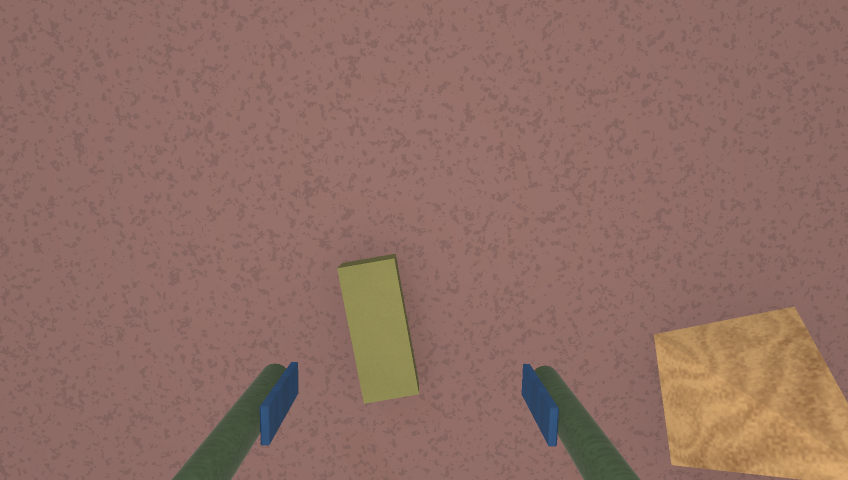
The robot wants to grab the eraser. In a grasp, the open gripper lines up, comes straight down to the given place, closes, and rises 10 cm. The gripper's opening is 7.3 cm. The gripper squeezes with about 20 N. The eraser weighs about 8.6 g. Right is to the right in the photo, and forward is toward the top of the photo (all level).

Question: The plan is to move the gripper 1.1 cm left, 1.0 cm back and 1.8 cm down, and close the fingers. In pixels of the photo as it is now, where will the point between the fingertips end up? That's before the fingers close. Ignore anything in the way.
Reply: [382, 384]

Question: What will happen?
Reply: It's held firmly, and lifts cleanly.

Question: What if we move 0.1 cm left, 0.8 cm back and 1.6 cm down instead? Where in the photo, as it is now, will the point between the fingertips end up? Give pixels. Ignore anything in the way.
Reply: [409, 378]

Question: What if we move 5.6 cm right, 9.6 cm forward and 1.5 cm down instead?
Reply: [575, 85]
